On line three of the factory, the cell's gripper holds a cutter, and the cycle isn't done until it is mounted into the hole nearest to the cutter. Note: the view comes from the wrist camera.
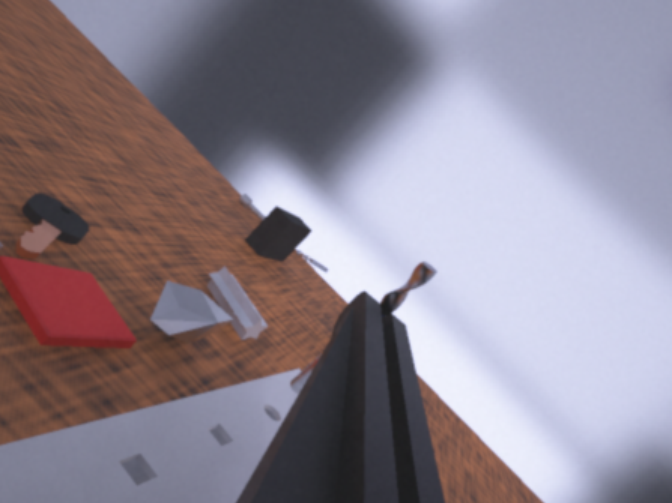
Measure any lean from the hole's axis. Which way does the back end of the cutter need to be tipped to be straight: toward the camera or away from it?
The back end needs to be tipped away from the camera.
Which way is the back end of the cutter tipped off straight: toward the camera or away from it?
The back end is tipped toward the camera.
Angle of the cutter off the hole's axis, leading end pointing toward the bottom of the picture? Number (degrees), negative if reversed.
-2
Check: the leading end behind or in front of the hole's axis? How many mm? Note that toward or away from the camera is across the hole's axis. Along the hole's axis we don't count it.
In front, 1.4 mm
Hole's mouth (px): (272, 412)
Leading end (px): (296, 387)
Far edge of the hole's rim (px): (275, 409)
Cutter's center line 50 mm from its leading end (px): (416, 279)
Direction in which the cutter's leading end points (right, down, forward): [-0.63, 0.58, 0.51]
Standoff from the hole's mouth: 11.0 mm
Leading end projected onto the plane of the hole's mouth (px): (269, 413)
